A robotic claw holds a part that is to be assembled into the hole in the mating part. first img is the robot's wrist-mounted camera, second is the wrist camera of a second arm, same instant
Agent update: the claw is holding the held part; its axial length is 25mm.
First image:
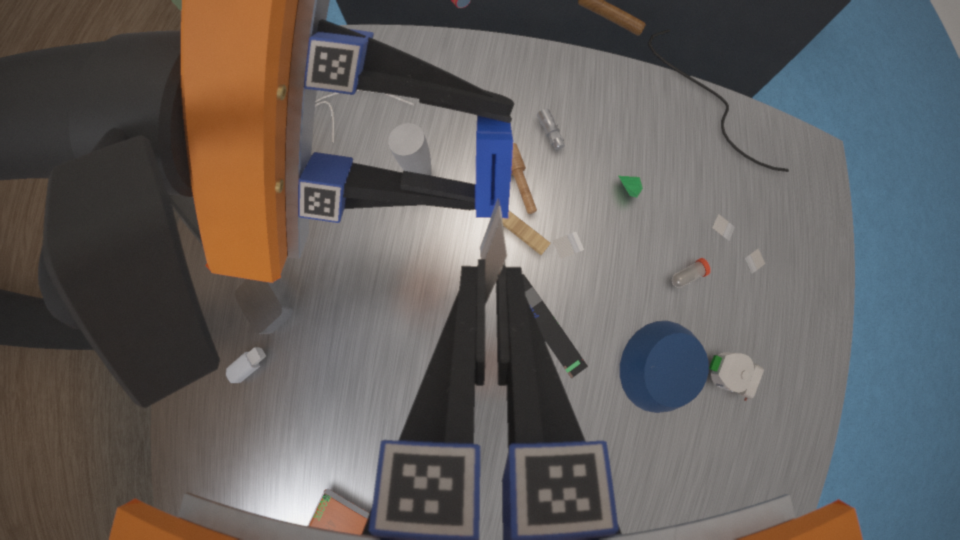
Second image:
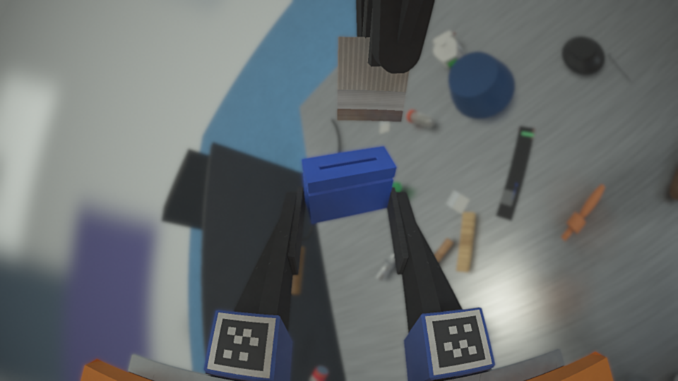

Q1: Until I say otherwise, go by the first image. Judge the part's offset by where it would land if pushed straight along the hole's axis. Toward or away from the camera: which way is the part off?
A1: Away from the camera

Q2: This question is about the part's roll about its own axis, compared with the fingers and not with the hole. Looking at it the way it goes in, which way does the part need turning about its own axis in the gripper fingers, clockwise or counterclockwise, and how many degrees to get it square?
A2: 15.3° counterclockwise

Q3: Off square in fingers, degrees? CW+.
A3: +15.3°
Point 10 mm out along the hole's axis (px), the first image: (493, 197)

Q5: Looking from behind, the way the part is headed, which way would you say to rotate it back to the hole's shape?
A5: Counterclockwise.

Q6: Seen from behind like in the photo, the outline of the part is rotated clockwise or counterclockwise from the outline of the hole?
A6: clockwise
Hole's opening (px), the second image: (349, 162)
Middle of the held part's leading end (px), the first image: (488, 223)
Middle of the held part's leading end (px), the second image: (369, 120)
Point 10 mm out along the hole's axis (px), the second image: (350, 139)
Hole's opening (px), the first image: (493, 181)

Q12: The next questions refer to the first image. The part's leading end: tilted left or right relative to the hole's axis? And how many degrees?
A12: 3.2° left
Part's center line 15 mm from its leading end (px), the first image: (492, 256)
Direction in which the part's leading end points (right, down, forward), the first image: [-0.05, -0.69, 0.72]
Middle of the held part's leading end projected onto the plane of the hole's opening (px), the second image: (364, 163)
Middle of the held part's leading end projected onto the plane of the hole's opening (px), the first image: (488, 193)
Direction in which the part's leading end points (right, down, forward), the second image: [-0.01, 0.70, 0.71]
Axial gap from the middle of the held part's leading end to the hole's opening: 17.2 mm

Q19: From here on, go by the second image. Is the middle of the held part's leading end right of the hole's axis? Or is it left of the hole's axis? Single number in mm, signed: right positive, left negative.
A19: 5.1

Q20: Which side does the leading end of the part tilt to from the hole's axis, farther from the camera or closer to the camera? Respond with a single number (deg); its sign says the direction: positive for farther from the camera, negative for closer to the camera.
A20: -3.0

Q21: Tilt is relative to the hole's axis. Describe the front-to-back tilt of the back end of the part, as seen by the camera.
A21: Leaning away from the camera
